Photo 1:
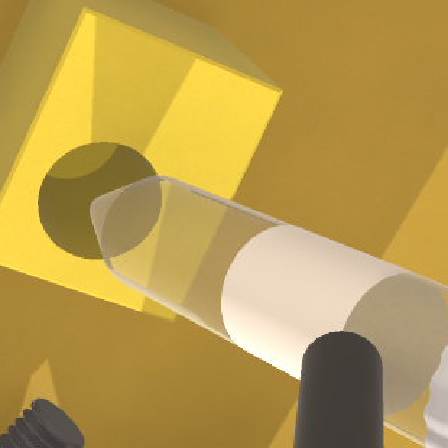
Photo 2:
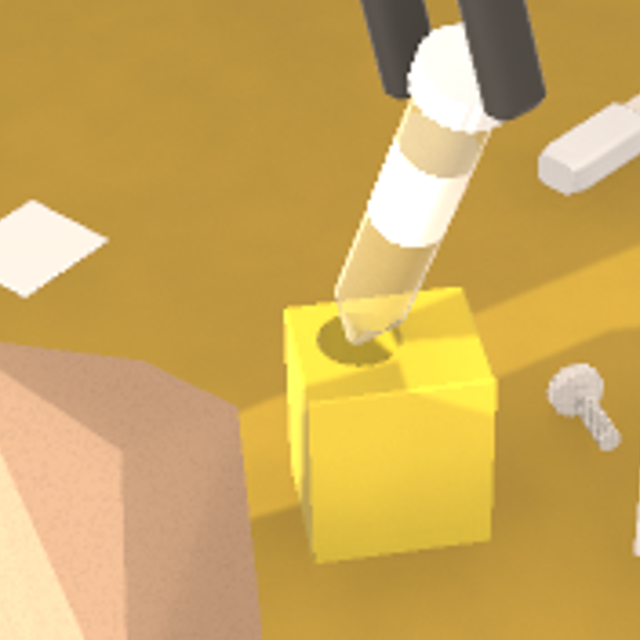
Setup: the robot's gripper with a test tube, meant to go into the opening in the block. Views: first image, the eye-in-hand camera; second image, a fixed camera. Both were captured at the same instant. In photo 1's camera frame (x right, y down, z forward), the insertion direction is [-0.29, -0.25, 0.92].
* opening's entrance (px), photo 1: (100, 201)
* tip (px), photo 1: (101, 208)
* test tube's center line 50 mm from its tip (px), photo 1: (285, 294)
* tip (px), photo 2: (355, 337)
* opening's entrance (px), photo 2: (359, 338)
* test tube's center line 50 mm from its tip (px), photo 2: (410, 208)
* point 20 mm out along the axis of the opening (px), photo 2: (358, 272)
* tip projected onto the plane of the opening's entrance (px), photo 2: (356, 340)
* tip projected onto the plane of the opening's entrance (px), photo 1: (101, 207)

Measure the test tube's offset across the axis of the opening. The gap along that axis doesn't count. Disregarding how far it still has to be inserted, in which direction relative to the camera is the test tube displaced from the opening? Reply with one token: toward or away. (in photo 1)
away

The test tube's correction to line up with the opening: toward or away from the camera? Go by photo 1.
Toward

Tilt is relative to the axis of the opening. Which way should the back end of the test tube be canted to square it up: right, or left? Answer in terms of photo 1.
It should be canted left.

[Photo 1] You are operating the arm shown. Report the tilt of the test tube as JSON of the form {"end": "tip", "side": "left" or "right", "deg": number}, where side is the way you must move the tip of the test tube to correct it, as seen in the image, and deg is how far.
{"end": "tip", "side": "right", "deg": 20}

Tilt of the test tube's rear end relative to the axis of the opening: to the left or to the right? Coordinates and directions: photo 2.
right

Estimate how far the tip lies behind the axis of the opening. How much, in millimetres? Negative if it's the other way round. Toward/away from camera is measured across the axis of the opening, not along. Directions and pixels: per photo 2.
-0.6

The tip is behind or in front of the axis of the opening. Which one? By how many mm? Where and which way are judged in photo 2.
in front, 0.6 mm
